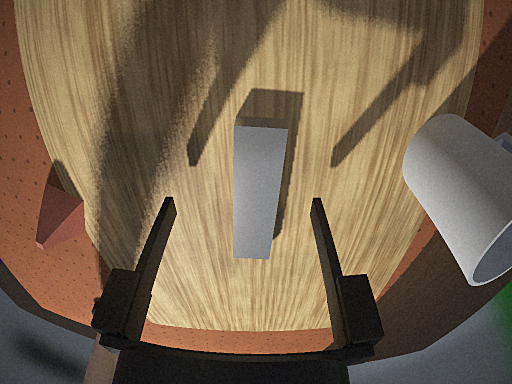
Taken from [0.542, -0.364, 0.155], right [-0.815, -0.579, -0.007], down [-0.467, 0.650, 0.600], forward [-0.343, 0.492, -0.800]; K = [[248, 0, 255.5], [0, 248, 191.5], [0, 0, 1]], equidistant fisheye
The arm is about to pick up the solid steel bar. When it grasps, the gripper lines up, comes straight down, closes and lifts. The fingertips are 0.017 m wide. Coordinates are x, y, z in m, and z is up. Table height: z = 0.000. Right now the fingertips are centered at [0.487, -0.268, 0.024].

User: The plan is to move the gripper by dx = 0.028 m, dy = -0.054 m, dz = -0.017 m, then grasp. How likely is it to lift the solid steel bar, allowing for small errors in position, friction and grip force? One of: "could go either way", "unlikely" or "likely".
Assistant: could go either way
